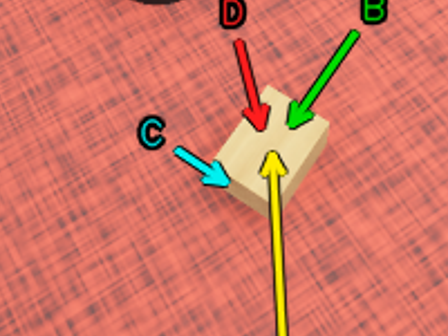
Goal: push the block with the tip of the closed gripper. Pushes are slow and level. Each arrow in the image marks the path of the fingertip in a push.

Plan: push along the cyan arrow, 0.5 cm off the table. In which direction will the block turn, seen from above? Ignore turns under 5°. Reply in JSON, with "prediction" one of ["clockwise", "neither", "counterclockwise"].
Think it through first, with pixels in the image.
The push goes from [178, 150] to [225, 182].
In the image, it goes mostly right.
The center of mass is at [271, 153]. Projected to the push's height, it's at [271, 159].
The push's line passes below the center of mass.
Pushing right, below the center of mass, turns it counterclockwise.
Answer: {"prediction": "counterclockwise"}
